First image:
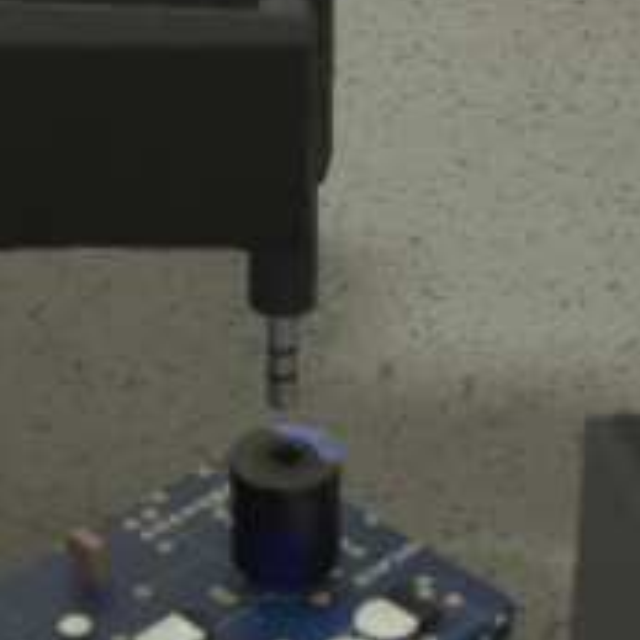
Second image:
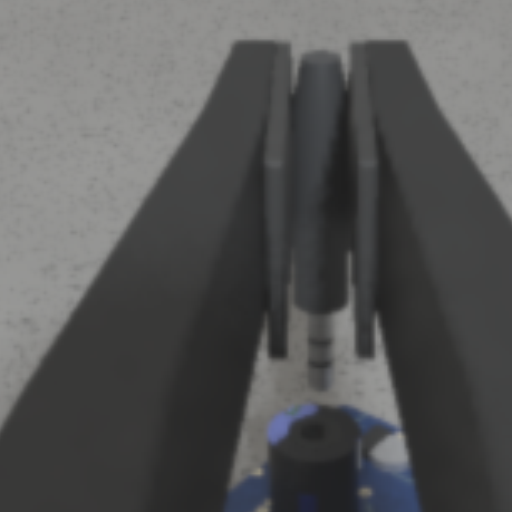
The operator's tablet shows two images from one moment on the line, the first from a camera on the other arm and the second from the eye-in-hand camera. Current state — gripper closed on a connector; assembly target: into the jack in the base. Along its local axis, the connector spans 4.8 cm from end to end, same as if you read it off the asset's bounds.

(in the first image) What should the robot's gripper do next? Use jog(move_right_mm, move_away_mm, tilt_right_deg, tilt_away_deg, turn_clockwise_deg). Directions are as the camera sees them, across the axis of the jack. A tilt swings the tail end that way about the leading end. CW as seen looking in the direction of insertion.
jog(0.4, 0.8, 0, 0, 0)
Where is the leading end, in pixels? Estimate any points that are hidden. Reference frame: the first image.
[282, 405]
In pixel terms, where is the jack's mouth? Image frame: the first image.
[285, 456]
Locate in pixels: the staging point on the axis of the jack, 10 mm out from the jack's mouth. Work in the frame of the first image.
[286, 385]
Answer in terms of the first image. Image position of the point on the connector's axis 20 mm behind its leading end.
[282, 253]
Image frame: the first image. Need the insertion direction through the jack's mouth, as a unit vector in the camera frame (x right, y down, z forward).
[0.05, 0.78, 0.62]
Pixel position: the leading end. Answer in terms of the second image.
[320, 387]
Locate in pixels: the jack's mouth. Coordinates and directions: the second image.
[314, 431]
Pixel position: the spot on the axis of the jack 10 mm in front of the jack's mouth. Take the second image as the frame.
[314, 372]
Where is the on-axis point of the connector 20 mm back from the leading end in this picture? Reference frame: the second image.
[320, 260]
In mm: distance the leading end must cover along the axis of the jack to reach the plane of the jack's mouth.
8 mm
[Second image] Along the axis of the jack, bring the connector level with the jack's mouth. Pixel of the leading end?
[320, 433]
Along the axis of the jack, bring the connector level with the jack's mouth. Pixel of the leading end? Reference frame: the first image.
[281, 460]
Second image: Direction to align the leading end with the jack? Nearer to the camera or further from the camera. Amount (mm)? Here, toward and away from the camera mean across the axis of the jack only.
0 mm
